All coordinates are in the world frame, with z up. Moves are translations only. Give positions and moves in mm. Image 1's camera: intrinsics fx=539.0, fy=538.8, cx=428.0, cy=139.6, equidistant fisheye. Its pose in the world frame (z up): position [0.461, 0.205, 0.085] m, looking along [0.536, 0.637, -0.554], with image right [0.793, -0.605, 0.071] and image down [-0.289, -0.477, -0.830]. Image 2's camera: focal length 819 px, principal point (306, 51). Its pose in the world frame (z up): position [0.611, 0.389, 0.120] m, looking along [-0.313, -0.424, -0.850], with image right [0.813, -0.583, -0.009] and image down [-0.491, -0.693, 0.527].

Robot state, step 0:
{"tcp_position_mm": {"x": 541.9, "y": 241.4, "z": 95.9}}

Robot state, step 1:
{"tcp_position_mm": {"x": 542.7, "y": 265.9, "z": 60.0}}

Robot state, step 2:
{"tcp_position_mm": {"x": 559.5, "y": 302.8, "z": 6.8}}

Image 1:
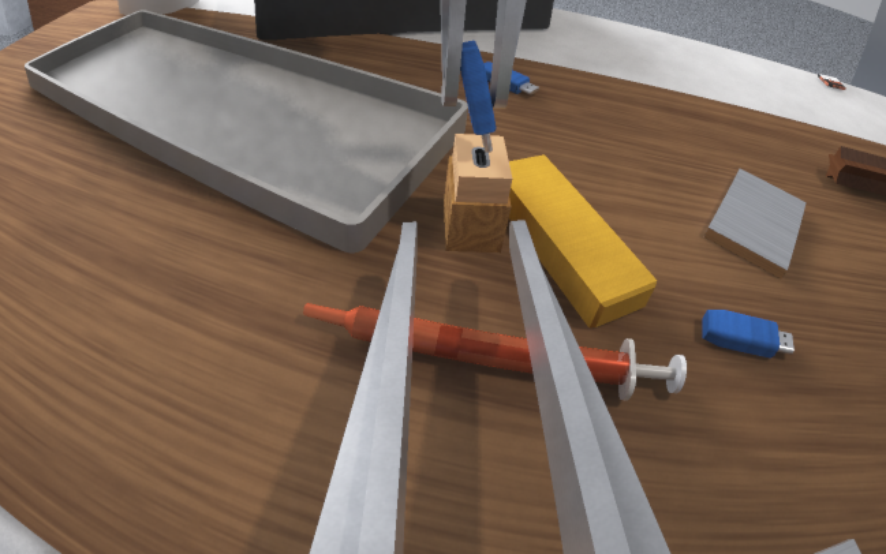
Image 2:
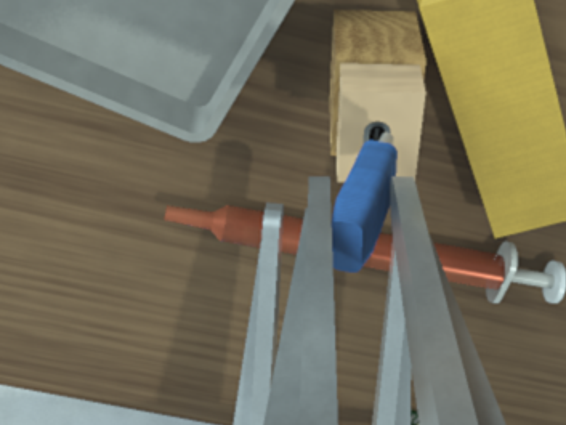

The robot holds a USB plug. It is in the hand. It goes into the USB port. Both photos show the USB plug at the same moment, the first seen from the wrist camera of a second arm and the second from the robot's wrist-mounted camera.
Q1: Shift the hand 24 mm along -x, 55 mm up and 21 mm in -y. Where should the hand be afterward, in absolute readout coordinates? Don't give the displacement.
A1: {"x": 535.5, "y": 281.8, "z": 61.8}
